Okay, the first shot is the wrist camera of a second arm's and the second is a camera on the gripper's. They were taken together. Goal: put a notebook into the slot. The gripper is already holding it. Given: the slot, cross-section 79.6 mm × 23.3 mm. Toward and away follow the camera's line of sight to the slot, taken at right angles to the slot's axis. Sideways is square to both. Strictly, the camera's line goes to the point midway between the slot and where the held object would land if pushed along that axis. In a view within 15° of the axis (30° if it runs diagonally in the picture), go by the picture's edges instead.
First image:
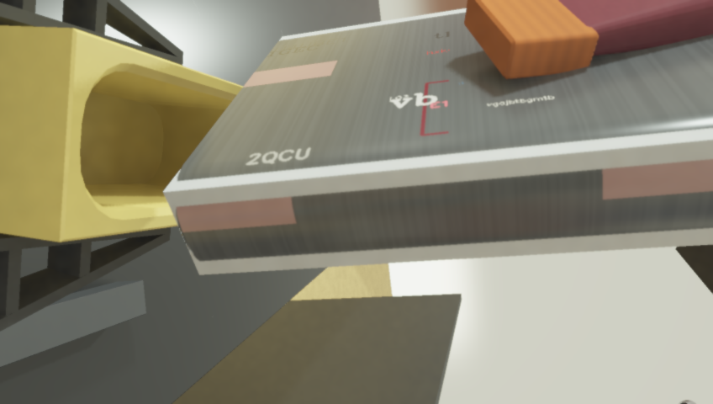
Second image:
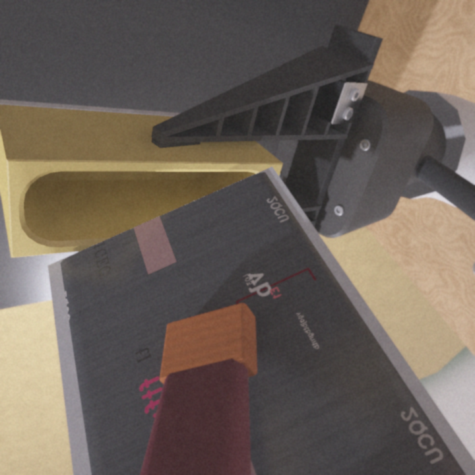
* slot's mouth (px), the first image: [219, 151]
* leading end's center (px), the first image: [249, 131]
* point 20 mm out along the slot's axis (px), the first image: [305, 159]
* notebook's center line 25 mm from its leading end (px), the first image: [364, 117]
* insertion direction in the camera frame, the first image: [-0.96, -0.11, 0.26]
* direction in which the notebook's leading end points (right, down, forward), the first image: [-0.97, 0.08, 0.22]
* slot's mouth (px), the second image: [161, 206]
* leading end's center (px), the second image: [172, 230]
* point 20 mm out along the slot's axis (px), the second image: [184, 240]
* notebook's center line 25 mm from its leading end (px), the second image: [196, 291]
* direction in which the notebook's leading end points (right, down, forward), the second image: [-0.36, -0.70, 0.62]
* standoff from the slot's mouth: 7 mm
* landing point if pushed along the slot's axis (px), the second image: [164, 218]
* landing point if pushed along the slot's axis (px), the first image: [217, 128]
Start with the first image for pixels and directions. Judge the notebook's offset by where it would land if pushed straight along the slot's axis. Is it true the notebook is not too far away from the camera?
Yes
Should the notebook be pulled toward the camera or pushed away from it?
pushed
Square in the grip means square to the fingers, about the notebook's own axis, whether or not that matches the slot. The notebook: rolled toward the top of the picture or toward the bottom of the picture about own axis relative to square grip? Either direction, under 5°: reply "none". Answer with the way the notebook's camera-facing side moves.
up
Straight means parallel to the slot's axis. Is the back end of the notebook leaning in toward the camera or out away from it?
away
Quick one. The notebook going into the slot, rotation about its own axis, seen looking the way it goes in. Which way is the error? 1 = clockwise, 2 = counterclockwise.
2
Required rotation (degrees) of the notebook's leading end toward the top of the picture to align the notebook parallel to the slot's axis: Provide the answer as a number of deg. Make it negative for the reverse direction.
+10.8
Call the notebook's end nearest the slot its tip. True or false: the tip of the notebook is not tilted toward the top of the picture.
True
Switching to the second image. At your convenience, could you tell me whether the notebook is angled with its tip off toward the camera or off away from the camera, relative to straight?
Toward
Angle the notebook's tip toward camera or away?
away
